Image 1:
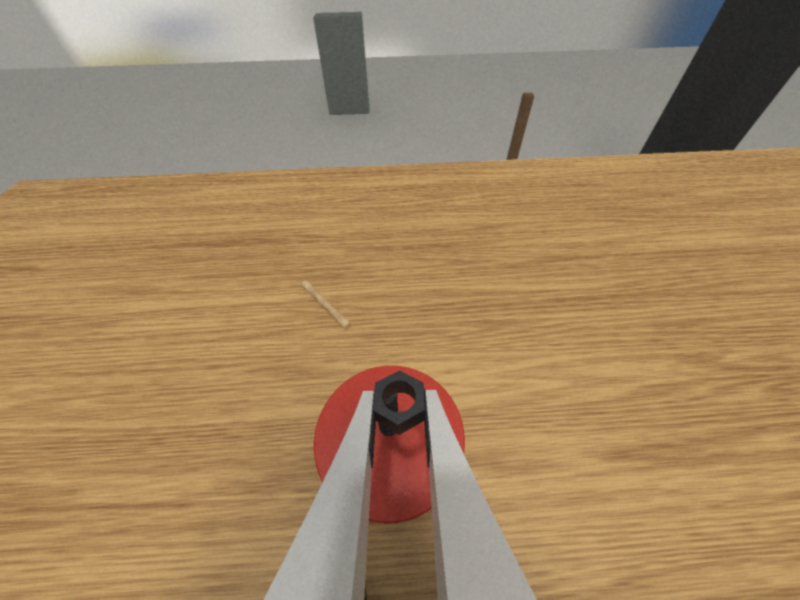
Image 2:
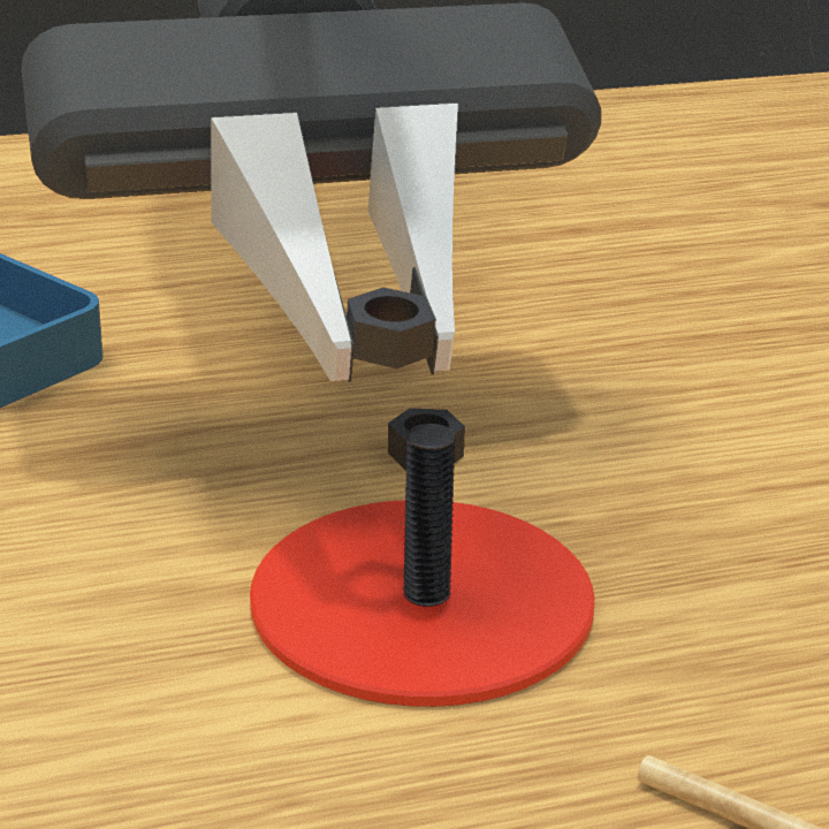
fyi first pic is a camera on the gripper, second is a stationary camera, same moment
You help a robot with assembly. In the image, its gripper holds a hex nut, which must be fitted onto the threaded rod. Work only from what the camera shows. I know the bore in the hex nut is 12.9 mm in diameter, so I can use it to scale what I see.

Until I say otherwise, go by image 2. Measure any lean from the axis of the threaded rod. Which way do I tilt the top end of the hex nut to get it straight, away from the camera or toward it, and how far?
Away from the camera, 2.8 degrees

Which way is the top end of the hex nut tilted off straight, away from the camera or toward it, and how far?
Toward the camera, 2.8 degrees

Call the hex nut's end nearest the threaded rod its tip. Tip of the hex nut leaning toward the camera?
No

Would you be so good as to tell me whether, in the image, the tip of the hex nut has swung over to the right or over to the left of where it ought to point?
It has swung 3.2° over to the left.

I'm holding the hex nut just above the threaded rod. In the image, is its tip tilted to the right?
No

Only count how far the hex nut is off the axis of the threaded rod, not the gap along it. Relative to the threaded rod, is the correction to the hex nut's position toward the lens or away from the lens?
Toward the lens

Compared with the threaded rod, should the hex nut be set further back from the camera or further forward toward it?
Further forward

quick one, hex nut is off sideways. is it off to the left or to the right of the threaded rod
to the left
